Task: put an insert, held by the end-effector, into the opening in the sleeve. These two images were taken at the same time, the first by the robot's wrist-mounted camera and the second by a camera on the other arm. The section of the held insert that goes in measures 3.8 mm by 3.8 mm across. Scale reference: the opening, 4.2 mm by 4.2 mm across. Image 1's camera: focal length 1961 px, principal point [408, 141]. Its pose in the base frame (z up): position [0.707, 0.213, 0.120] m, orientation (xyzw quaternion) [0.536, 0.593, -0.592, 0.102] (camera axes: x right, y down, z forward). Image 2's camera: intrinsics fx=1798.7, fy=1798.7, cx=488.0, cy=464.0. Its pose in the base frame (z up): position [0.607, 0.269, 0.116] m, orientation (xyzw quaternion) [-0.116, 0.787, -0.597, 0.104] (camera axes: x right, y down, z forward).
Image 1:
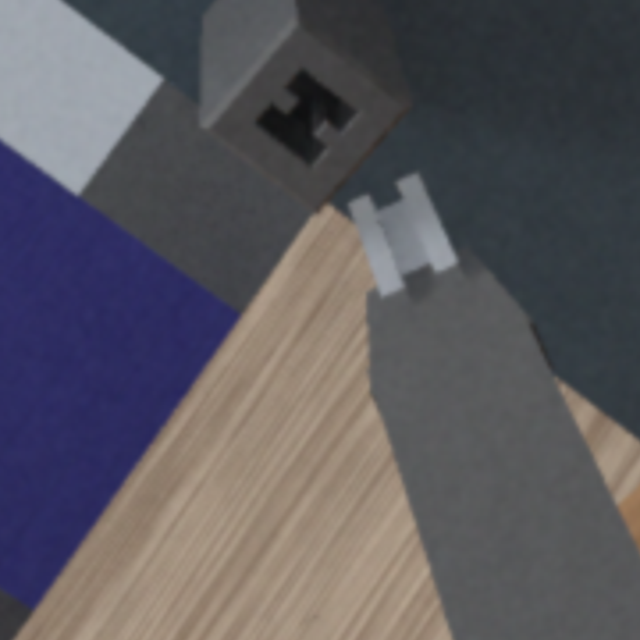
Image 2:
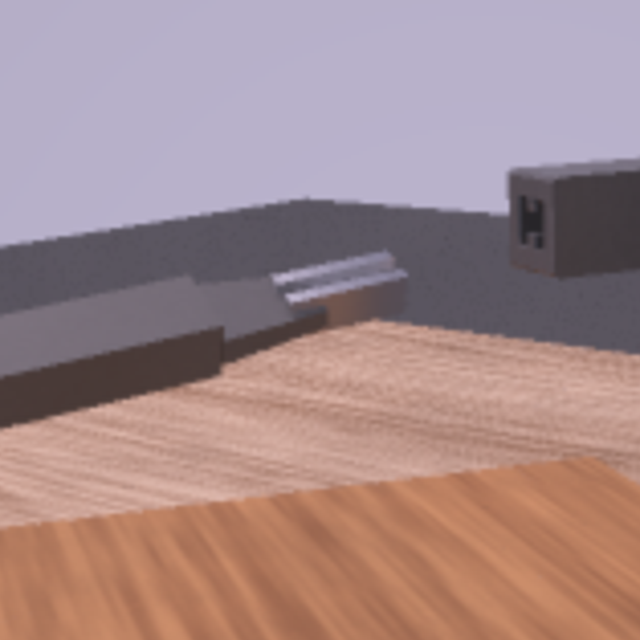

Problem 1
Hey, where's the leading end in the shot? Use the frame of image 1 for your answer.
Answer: [396, 217]

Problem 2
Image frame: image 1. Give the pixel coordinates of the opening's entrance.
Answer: [307, 118]

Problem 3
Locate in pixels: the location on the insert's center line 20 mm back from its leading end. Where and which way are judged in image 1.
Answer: [478, 420]

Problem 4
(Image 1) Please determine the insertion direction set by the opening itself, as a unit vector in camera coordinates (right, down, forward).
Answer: [-0.09, -0.33, 0.94]

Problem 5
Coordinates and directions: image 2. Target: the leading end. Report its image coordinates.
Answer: [396, 281]

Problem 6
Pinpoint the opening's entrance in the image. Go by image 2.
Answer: [530, 223]

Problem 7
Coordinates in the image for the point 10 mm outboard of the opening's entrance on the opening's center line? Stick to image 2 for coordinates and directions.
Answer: [426, 233]

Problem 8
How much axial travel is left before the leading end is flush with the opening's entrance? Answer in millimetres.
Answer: 14 mm

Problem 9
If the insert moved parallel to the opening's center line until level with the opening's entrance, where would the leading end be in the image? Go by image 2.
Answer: [542, 265]

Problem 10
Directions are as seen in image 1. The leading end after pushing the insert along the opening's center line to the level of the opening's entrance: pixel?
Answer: [375, 128]

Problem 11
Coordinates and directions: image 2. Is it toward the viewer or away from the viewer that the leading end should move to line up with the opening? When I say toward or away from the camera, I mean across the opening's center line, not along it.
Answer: Away

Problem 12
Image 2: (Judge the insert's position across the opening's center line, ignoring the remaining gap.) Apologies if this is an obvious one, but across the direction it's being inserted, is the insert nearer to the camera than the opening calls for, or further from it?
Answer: nearer

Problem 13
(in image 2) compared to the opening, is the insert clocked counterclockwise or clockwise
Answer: clockwise

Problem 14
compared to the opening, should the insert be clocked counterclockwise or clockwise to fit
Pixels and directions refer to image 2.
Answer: counterclockwise

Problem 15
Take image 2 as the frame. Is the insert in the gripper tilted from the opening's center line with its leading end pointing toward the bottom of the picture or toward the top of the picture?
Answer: Up

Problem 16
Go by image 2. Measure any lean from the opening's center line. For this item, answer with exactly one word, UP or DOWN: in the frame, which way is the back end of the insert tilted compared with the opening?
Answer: DOWN

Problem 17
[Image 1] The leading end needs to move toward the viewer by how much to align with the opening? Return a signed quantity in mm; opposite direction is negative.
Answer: 1

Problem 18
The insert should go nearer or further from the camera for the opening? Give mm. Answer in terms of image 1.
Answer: Nearer, 1 mm.

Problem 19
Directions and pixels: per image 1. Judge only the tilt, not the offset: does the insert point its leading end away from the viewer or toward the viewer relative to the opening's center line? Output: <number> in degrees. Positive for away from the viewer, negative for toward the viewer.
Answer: -4

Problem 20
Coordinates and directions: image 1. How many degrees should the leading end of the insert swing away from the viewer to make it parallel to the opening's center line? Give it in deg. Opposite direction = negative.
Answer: 4
